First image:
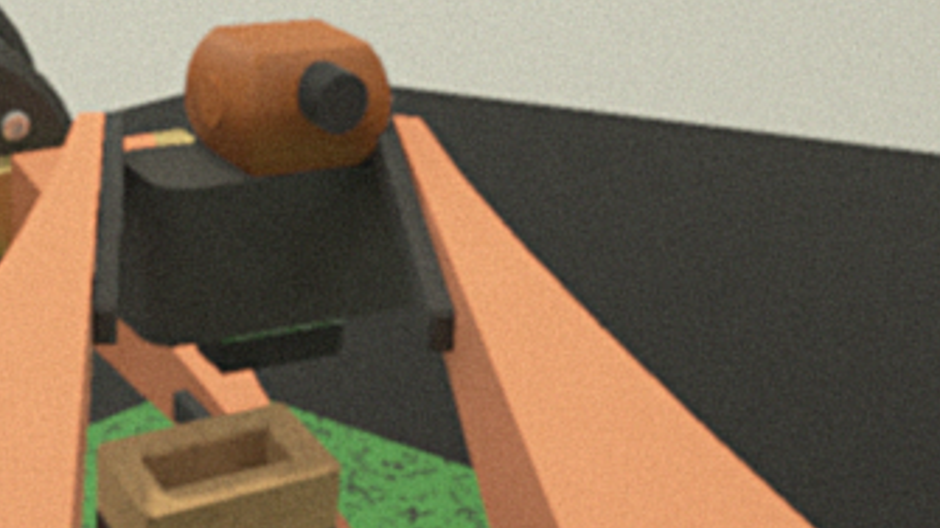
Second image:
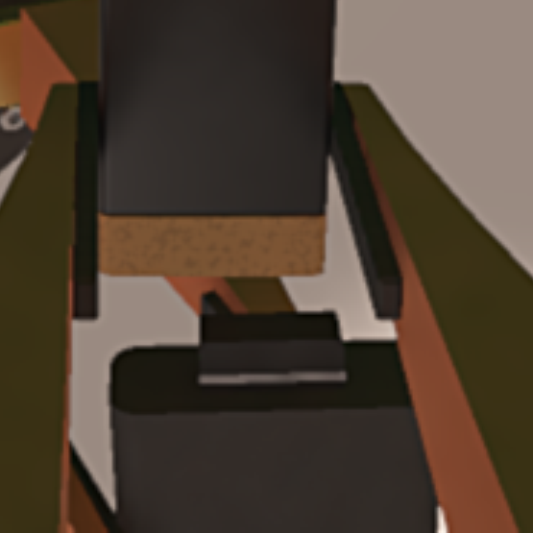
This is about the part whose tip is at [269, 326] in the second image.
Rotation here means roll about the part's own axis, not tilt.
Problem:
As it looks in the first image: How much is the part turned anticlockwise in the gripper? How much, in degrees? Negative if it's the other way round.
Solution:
+27
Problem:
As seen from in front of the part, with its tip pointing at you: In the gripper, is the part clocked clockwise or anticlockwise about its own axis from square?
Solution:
Clockwise
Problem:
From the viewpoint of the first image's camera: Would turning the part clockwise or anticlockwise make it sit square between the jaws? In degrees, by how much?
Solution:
27° clockwise
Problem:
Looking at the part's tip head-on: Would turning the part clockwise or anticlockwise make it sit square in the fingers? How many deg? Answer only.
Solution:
27° anticlockwise
